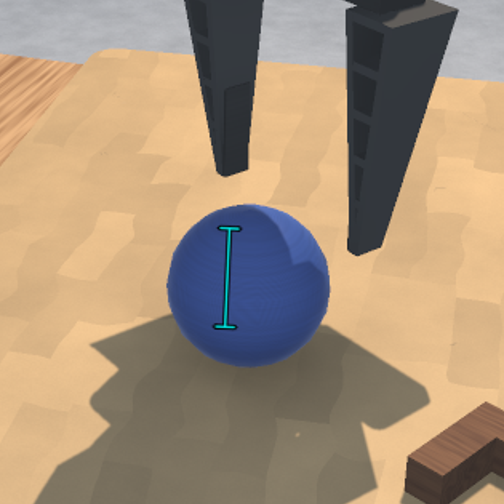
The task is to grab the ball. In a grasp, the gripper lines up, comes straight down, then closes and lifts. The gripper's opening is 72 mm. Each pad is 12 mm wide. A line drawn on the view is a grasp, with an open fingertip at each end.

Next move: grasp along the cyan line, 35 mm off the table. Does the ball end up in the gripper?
Yes.
